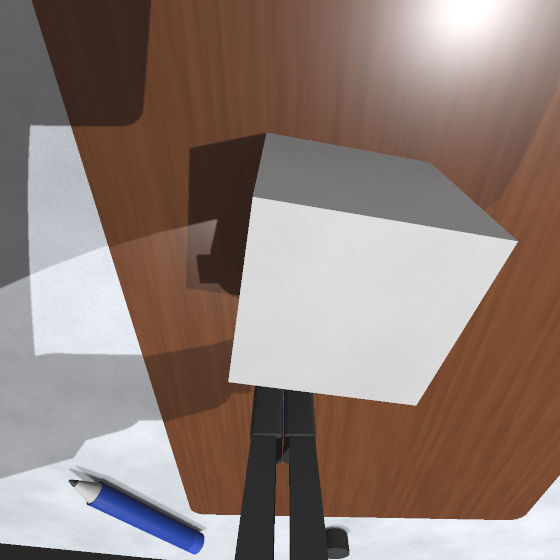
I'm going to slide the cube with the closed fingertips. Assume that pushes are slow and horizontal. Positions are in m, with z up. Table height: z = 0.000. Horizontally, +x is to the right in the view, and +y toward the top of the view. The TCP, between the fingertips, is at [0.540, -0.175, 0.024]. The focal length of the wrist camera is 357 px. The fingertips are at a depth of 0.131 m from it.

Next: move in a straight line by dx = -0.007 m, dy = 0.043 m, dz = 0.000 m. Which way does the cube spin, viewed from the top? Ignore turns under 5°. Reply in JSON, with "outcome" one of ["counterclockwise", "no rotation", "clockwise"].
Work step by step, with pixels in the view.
The push goes from [283, 394] to [260, 300].
In the view, it goes mostly up.
The center of mass is at [337, 262].
The push's line passes left of the center of mass.
Pushing up, left of the center of mass, turns it clockwise.
Answer: {"outcome": "clockwise"}
